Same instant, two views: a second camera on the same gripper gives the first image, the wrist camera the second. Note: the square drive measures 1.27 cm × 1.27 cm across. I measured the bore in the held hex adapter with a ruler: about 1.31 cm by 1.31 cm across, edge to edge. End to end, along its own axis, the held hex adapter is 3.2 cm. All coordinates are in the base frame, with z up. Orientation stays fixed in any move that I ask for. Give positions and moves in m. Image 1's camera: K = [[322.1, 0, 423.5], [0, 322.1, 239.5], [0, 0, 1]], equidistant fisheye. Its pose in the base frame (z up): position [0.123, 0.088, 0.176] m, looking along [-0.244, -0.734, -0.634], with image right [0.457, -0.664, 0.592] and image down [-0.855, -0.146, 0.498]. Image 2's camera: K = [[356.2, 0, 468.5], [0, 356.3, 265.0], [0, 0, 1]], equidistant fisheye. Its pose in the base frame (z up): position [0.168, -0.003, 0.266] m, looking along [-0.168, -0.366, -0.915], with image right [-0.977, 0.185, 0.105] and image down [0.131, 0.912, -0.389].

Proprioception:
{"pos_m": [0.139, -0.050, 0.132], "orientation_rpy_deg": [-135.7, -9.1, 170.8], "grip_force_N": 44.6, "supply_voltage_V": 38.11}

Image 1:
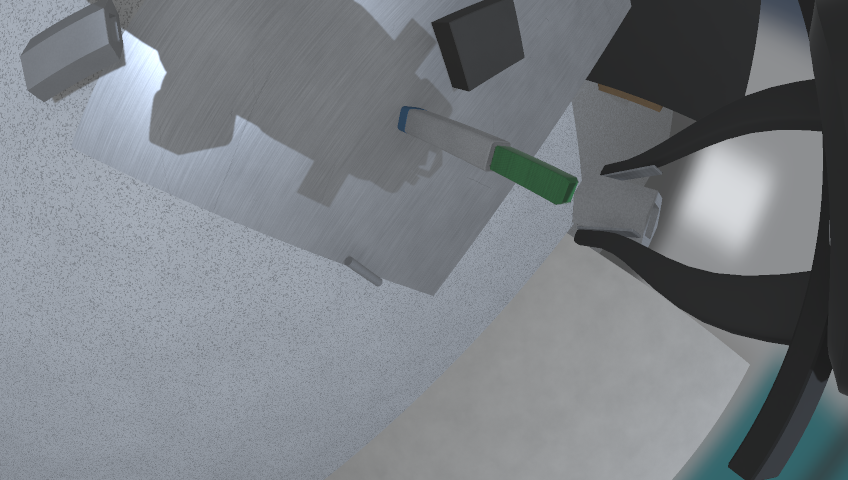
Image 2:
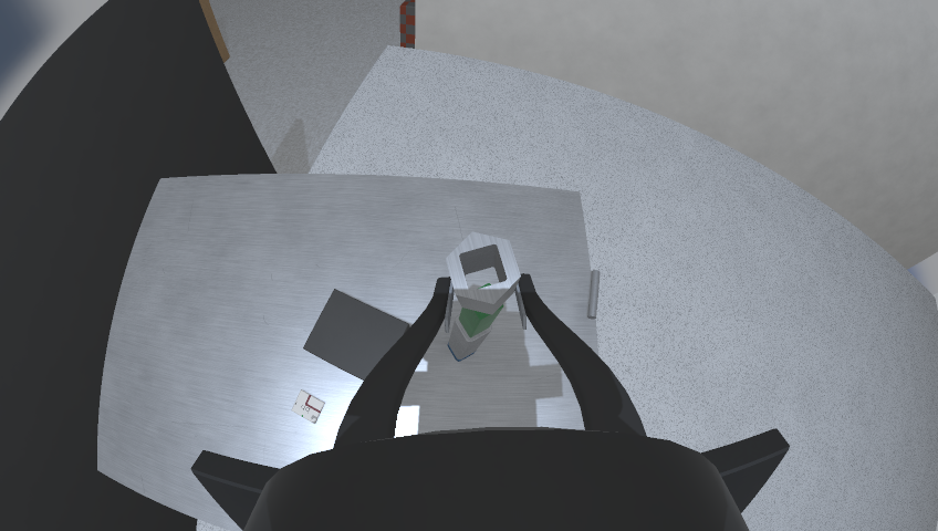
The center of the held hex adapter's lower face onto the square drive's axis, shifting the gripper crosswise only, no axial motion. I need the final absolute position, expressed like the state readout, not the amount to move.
[0.138, -0.046, 0.132]
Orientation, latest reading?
[-135.7, -9.1, 170.8]
